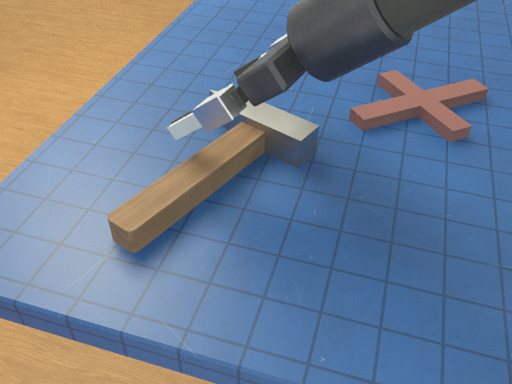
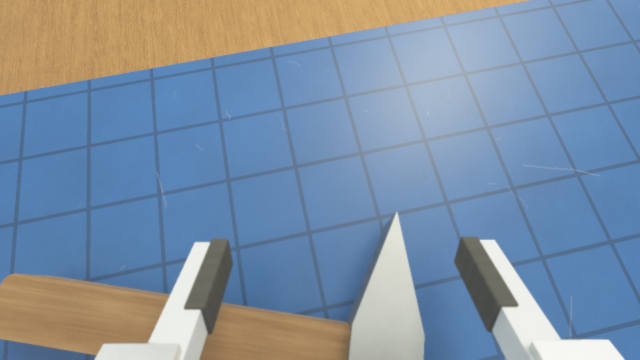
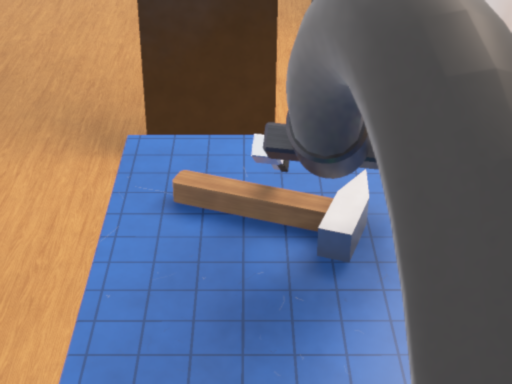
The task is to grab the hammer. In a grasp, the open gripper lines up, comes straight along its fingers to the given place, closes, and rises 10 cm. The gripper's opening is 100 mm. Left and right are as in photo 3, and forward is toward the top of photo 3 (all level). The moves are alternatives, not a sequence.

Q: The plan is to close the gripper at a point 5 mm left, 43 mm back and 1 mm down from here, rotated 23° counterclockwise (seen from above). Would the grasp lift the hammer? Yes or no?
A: No

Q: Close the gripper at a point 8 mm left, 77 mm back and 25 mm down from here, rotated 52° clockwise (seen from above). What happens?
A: A finger hits the hammer on the way in.

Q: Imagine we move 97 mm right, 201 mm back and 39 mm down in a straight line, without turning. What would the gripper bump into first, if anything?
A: The hammer

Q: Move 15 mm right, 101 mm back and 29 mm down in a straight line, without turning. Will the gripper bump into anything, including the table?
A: Yes

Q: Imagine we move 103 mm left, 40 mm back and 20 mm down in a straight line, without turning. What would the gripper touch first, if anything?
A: The hammer
